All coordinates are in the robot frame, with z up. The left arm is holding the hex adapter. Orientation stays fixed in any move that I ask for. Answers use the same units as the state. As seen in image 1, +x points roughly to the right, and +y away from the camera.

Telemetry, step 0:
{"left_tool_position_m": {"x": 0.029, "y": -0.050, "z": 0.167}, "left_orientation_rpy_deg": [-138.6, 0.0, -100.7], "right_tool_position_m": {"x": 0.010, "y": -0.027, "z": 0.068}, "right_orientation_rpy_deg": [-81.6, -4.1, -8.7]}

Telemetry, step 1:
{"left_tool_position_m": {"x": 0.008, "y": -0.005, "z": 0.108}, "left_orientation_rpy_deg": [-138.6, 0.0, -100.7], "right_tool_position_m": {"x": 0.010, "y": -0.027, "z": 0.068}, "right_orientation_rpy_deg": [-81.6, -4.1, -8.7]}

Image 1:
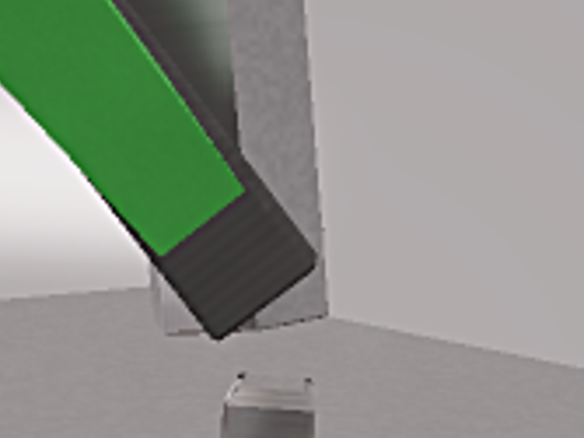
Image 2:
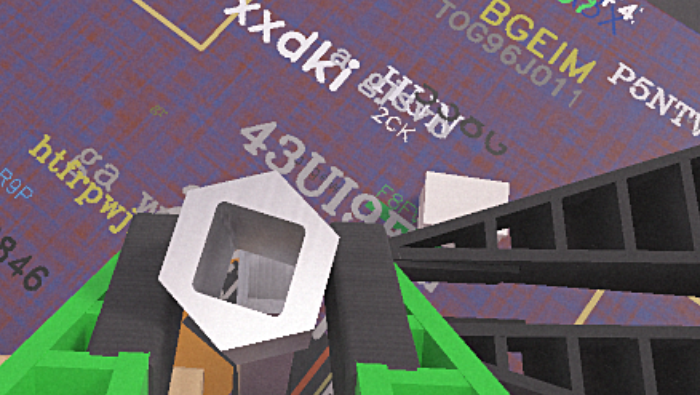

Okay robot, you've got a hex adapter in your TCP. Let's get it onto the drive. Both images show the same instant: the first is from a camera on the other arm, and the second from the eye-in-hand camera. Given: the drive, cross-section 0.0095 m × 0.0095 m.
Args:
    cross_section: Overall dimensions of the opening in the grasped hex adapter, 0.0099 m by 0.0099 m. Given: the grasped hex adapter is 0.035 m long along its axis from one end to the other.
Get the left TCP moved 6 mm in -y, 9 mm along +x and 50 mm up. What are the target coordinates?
{"x": 0.017, "y": -0.011, "z": 0.158}
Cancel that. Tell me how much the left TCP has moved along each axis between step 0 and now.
{"x": -0.021, "y": 0.045, "z": -0.059}
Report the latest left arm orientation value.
[-138.6, 0.0, -100.7]
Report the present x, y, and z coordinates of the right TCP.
{"x": 0.010, "y": -0.027, "z": 0.068}
